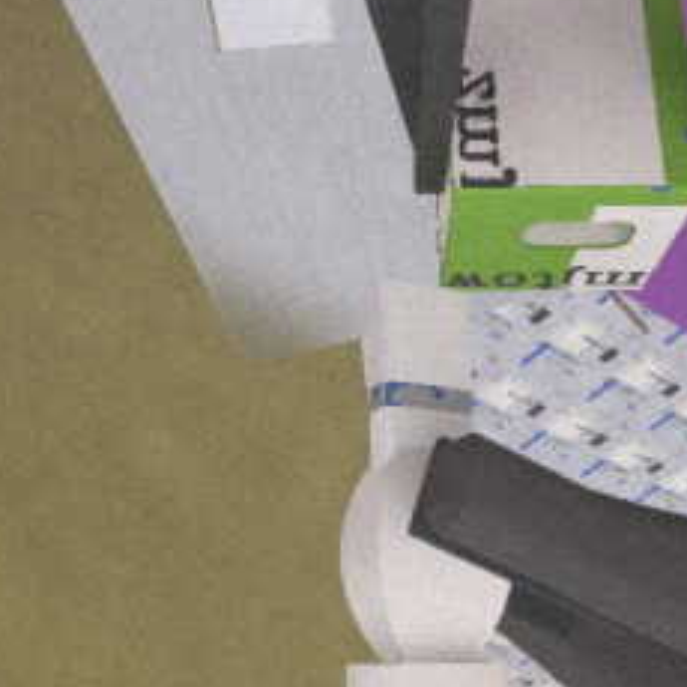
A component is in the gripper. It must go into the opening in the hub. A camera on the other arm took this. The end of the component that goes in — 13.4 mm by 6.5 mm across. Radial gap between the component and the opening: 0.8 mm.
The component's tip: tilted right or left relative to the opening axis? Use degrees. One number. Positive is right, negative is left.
0
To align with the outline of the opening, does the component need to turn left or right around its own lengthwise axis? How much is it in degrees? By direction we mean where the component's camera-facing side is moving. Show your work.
Across its tip, its midline runs from (376, 286) to (460, 299)
Matched to the opening, that would run from (372, 293) to (465, 292)
So it's rolled about 24° right
=> Left, 24°
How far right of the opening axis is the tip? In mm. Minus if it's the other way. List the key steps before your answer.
Tip at (419, 293), opening at (578, 235)
Gap along the axis ≈ 6.4 mm
Pushed straight in, it lands at (417, 250)
Its miss has a component of 160.9 px left
Scale that way ≈ 7.4 px/mm
Offset = 160.9 / 7.4 = 21.7 mm
=> -21.7
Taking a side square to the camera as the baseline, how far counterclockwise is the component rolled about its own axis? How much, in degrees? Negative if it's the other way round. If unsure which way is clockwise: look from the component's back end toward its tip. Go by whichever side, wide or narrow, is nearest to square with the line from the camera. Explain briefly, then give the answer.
Across its tip, its midline runs from (376, 286) to (460, 299)
Square to the camera, that would run from (372, 294) to (466, 291)
So it's rolled about 27° clockwise
=> -27
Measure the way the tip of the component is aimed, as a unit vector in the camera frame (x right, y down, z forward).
[-0.01, -0.95, 0.32]
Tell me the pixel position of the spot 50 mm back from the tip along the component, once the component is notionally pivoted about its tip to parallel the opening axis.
(429, 685)
